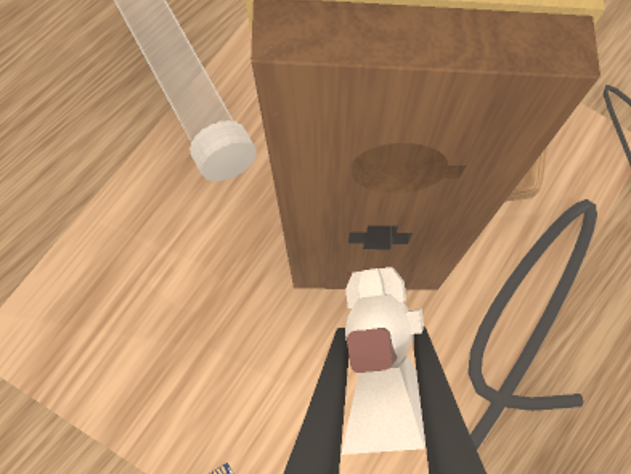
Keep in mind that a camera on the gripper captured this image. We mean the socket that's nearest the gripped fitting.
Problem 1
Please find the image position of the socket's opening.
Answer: (379, 238)
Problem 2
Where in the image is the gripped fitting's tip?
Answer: (373, 269)
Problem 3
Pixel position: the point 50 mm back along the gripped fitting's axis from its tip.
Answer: (392, 419)
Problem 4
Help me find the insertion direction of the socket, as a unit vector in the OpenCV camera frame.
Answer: [-0.01, -0.97, 0.22]
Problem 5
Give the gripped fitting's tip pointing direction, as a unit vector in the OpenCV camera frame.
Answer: [-0.13, -0.99, -0.06]
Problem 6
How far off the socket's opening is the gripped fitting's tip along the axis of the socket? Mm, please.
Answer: 12.5 mm
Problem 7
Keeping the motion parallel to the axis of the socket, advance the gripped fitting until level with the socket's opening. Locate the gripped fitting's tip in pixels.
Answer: (372, 234)
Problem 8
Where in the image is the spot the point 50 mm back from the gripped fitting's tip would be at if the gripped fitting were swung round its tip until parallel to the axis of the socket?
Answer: (375, 425)
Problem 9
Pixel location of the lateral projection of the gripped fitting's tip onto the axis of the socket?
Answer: (380, 273)
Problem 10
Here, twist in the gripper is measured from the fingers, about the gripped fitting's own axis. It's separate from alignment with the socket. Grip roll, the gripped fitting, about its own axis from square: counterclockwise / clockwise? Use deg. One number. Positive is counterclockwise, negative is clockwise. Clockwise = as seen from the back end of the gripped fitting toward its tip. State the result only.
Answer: 9.6
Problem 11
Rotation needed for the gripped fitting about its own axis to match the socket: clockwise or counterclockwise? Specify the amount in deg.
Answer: clockwise, 17.1°
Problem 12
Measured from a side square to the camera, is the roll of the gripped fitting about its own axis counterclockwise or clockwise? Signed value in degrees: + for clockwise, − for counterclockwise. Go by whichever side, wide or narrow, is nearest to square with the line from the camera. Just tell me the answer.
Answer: -10.1
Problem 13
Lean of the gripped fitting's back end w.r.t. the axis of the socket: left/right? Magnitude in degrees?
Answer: right, 6.4°
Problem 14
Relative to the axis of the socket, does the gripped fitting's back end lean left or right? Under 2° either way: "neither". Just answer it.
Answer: right
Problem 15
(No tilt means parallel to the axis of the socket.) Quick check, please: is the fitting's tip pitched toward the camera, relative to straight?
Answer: Yes
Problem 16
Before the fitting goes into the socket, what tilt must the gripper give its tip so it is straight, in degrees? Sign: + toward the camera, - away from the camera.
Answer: -16.3°
